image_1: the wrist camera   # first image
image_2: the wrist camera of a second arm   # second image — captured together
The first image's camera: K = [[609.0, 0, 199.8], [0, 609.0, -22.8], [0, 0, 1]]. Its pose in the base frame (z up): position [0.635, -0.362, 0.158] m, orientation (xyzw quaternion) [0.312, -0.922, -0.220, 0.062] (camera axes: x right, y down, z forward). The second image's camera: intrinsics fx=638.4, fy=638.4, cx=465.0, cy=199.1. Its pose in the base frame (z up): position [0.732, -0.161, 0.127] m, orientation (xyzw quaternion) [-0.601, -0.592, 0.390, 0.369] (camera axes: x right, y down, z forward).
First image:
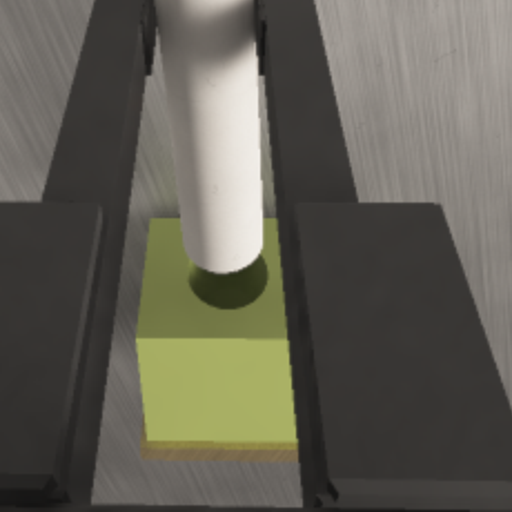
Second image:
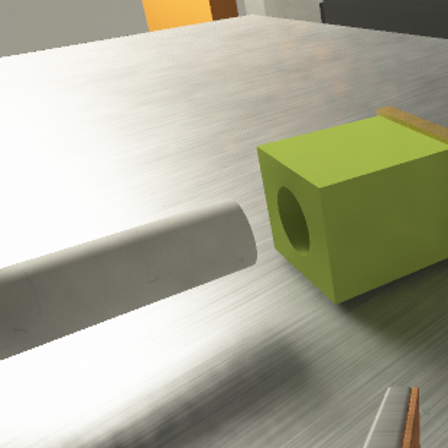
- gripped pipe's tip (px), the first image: (222, 237)
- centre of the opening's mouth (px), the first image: (227, 272)
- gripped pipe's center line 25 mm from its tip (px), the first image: (218, 176)
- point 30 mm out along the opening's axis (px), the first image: (227, 204)
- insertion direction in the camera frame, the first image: [0.02, 0.90, 0.44]
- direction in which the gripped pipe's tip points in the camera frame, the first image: [0.07, 0.89, 0.44]
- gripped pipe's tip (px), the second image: (240, 232)
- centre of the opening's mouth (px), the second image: (293, 221)
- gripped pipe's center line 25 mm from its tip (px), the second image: (165, 257)
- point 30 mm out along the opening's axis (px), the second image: (209, 248)
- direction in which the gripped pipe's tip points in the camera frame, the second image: [0.76, -0.30, 0.58]
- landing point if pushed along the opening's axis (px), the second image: (293, 215)
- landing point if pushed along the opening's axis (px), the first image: (223, 280)
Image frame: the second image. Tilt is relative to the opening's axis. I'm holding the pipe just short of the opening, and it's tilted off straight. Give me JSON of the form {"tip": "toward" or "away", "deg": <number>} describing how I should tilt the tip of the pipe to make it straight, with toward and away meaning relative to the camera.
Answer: {"tip": "toward", "deg": 2}
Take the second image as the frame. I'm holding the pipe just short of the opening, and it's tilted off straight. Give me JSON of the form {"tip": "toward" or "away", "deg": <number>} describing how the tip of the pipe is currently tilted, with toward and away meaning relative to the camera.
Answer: {"tip": "away", "deg": 2}
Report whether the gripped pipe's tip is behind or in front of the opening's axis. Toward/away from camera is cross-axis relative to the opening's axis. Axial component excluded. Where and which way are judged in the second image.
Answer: in front
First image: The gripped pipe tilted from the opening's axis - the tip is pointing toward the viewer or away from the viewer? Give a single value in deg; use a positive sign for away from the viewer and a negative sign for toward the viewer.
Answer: 0
